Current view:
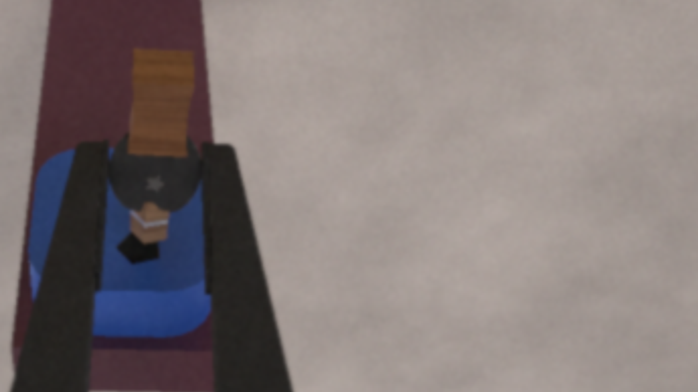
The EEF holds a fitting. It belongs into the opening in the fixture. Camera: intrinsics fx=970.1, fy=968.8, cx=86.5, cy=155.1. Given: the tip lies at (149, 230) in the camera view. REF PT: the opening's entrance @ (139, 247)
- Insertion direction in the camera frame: [0.02, 0.74, 0.68]
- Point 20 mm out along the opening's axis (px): (142, 159)
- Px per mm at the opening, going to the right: 6.0
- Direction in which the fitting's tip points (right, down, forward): [-0.02, 0.77, 0.64]
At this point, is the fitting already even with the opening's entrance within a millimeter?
No
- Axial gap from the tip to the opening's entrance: 5 mm
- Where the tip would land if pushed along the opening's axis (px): (149, 252)
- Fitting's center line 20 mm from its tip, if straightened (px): (153, 138)
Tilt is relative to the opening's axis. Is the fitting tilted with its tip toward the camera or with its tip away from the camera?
It's tilted 2.9° with its tip toward the camera.
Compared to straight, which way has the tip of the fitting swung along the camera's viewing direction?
Toward the camera
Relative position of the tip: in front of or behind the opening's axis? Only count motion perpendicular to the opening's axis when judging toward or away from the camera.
In front
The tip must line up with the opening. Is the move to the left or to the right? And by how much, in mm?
2 mm left
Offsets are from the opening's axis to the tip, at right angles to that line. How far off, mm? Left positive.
-2 mm
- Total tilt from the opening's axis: 3.4°
